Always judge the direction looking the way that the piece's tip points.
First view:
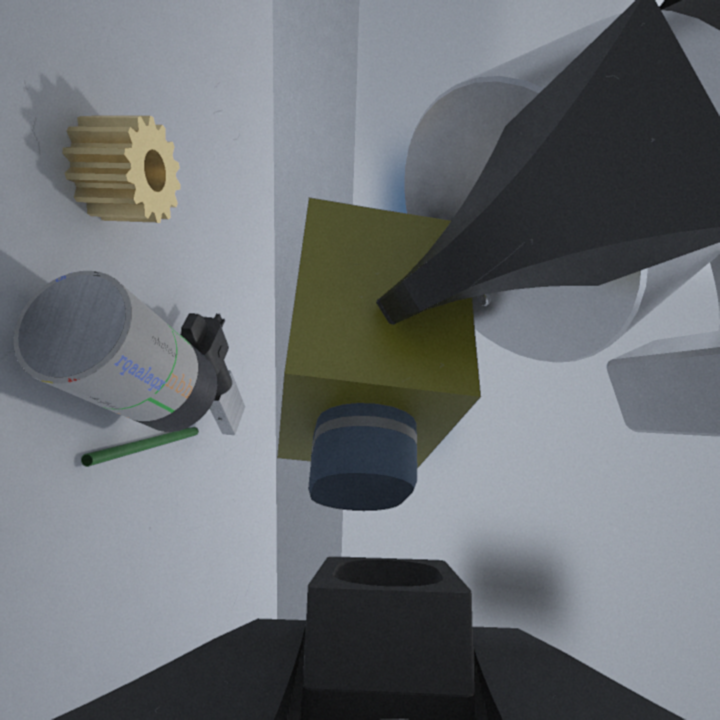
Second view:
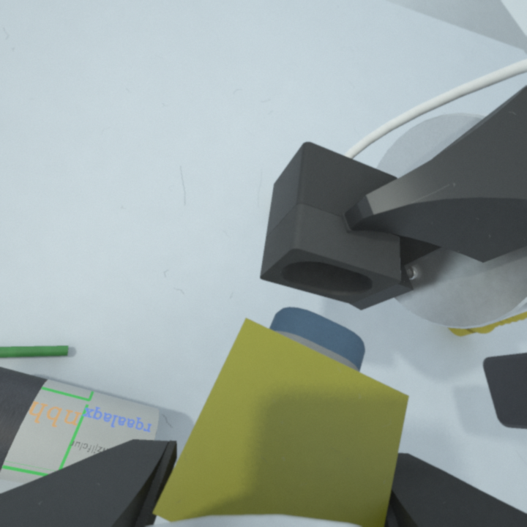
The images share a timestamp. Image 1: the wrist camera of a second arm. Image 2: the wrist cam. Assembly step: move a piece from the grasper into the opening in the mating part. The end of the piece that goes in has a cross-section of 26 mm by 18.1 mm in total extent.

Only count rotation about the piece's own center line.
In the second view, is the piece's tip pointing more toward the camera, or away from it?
away
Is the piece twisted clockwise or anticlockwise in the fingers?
clockwise
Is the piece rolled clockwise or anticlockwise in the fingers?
clockwise
